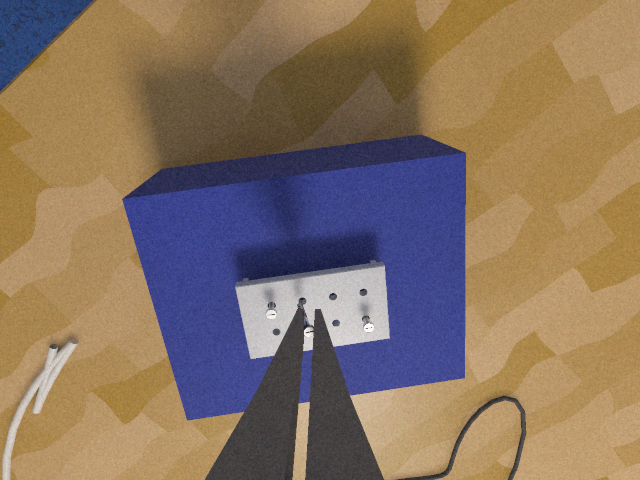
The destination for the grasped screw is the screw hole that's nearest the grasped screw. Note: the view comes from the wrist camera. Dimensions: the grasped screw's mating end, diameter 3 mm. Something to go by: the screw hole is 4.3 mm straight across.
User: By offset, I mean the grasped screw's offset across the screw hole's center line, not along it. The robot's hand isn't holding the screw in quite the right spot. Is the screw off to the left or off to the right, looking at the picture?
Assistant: It's off to the left.
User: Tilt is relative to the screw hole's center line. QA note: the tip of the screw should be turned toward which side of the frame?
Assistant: Right
